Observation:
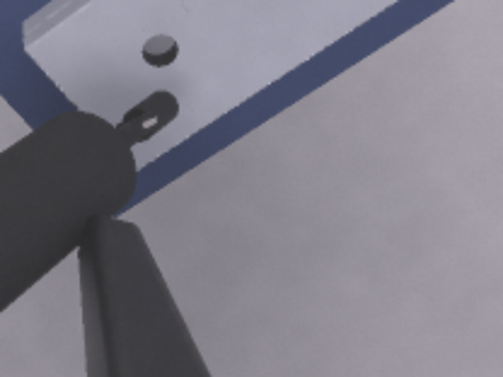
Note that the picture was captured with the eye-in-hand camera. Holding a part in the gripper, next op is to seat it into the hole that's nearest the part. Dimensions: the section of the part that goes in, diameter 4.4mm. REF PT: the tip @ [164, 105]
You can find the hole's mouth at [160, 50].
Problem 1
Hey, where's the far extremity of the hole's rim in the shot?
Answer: [163, 66]
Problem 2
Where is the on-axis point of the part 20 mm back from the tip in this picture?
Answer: [92, 159]
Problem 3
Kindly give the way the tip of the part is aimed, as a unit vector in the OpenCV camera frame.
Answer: [0.50, -0.39, 0.77]
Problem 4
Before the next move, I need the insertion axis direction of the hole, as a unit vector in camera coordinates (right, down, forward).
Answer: [-0.02, -0.58, 0.81]
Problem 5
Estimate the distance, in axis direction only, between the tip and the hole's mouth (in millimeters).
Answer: 11.2
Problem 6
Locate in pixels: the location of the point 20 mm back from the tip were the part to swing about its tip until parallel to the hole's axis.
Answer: [183, 191]
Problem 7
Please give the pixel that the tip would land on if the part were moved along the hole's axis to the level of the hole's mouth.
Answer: [154, 64]
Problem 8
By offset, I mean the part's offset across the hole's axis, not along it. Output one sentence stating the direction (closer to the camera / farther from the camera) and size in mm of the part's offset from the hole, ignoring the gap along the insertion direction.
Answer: The part is 1.9 mm farther from the camera.
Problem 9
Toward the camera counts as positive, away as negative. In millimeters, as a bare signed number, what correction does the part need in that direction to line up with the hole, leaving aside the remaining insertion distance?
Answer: 1.9
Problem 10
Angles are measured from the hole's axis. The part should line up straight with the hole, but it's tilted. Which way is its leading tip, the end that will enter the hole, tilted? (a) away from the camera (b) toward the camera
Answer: a
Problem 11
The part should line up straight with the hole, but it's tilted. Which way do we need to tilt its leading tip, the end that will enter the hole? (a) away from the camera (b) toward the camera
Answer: b
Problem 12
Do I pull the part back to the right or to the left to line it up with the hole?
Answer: right
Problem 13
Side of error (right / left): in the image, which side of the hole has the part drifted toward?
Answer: Left
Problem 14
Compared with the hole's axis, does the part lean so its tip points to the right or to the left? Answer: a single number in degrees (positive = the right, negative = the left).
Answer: 28
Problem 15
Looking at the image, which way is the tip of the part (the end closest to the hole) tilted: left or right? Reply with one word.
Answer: right
